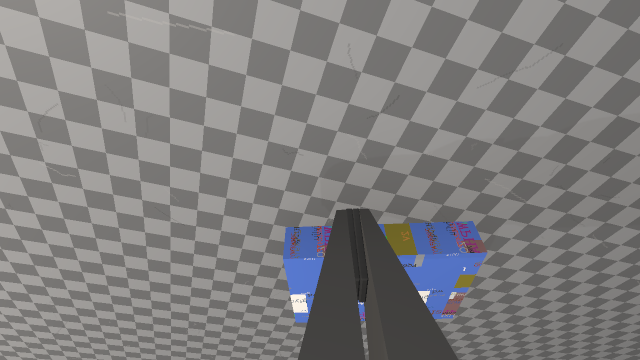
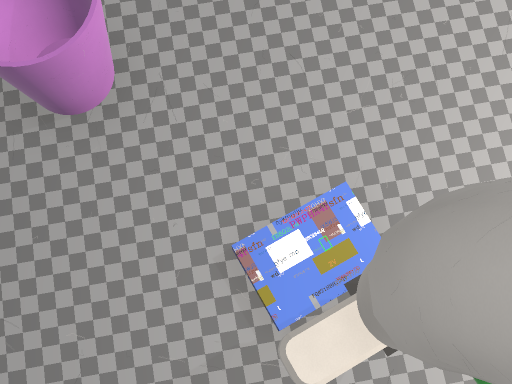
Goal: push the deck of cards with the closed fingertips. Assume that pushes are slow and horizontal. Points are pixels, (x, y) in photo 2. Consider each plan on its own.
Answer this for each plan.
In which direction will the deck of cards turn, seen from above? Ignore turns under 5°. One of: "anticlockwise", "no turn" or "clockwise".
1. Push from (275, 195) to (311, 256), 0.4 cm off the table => no turn
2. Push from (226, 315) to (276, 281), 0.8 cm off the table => no turn
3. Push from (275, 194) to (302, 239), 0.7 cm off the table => no turn
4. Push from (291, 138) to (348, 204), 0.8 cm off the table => clockwise
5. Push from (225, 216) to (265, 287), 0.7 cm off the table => anticlockwise
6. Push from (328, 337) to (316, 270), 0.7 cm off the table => no turn
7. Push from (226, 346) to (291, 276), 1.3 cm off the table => no turn
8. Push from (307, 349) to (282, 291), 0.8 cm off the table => clockwise
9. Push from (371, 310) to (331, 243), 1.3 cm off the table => anticlockwise
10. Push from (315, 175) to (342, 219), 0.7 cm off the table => clockwise
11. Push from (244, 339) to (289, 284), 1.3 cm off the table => no turn
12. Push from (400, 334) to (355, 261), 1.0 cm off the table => anticlockwise
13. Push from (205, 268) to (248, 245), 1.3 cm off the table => clockwise
